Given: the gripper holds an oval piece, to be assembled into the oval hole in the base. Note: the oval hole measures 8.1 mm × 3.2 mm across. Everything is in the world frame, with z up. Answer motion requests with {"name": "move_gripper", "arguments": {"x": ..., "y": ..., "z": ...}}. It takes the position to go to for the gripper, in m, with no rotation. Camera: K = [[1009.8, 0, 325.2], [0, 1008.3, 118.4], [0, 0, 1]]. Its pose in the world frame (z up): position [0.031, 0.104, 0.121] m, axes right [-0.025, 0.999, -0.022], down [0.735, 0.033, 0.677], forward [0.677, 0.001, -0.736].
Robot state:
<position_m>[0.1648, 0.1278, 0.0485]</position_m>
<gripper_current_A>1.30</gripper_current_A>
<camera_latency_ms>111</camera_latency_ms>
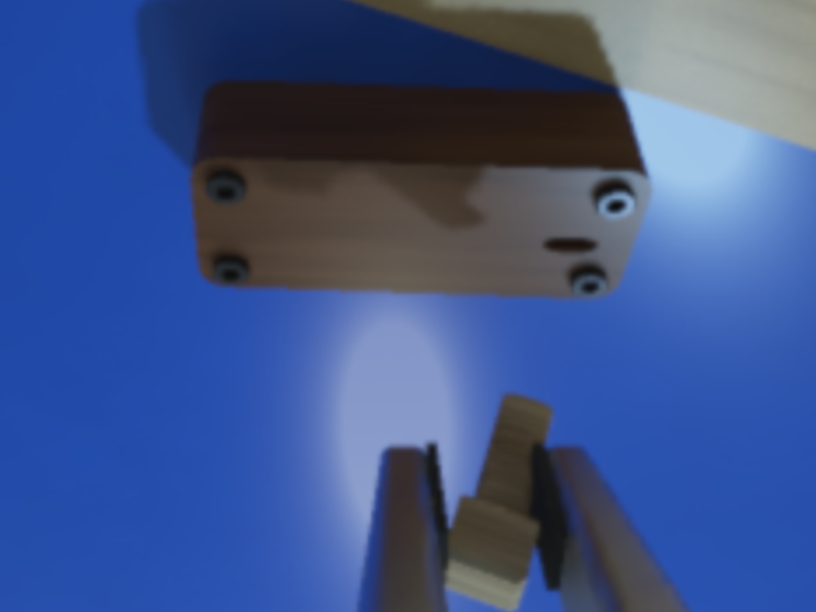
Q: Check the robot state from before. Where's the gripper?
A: [0.1648, 0.1278, 0.0485]
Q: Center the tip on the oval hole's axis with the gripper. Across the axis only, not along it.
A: {"name": "move_gripper", "arguments": {"x": 0.1519, "y": 0.1348, "z": 0.0485}}
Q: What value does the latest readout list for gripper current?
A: 1.30 A
